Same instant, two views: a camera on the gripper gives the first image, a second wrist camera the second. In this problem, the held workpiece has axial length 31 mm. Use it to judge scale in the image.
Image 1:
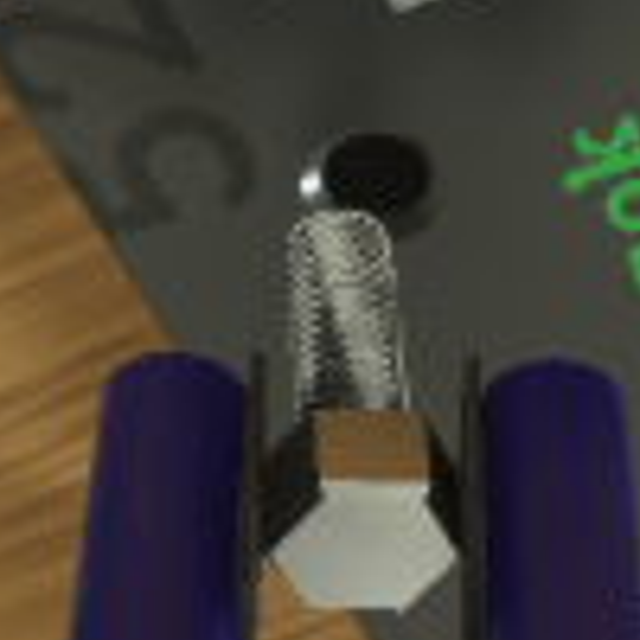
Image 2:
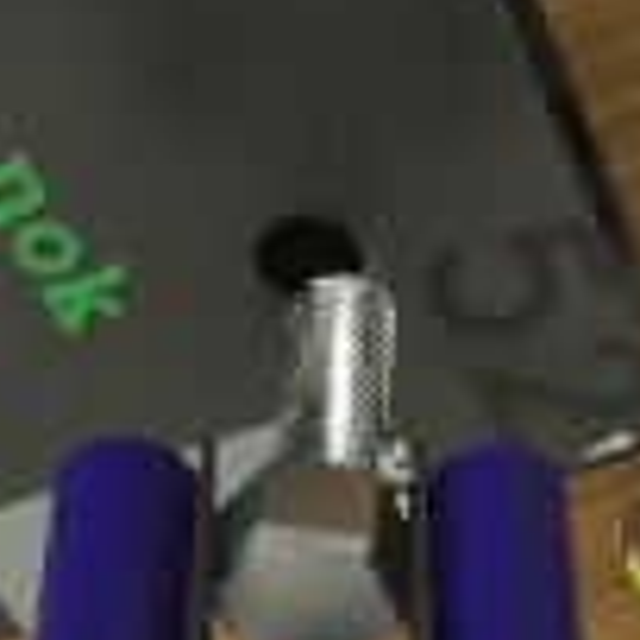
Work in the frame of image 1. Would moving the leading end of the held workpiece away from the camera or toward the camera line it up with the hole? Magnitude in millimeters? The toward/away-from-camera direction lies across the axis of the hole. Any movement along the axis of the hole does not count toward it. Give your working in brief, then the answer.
Image 1: tip at (337, 245), hole at (376, 185)
Image 2: tip at (345, 314), hole at (308, 268)
Let g be the gap along the axis, d the offset away from image 1's camera, and s the offset to the right in image 1
s ≈ -2.8 mm
In image 1 it looks 4.6 mm out along the axis: 0.61 g + 0.79 d + 0.01 s = 4.6
In image 2 it looks 3.4 mm out along the axis: 0.63 g - 0.78 d = 3.4
Solving: g = 6.5 mm, d = 0.9 mm
Answer: toward, 0.9 mm
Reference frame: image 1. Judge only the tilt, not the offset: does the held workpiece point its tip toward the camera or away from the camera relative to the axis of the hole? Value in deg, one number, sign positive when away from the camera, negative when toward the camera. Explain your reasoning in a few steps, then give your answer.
Tip at (337, 245)
30 mm back along its center line: (364, 544)
If it were straight, that would be at (327, 533)
The difference has a component of 11.2 px away from the camera
At about 10.5 px/mm, that's 11.2 / 10.5 = 1.1 mm
Its back end leans asin(1.1 / 30) = 2° that way, so its tip points toward the camera
Answer: -2
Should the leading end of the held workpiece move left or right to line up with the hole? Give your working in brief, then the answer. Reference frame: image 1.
Tip at (337, 245), hole at (376, 185)
Gap along the axis ≈ 6.5 mm
Pushed straight in, it lands at (339, 193)
Its miss has a component of 36.6 px left
Scale that way ≈ 12.9 px/mm
Offset = 36.6 / 12.9 = 2.8 mm
Answer: right
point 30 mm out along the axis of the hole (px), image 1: (372, 456)
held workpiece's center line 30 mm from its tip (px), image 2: (307, 595)
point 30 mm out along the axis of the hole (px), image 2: (302, 545)
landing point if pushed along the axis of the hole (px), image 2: (345, 260)
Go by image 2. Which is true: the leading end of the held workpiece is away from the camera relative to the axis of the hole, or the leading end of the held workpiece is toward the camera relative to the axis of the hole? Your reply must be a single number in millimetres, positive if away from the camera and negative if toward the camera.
-0.8
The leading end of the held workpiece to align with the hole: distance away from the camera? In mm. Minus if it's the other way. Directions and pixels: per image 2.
0.8
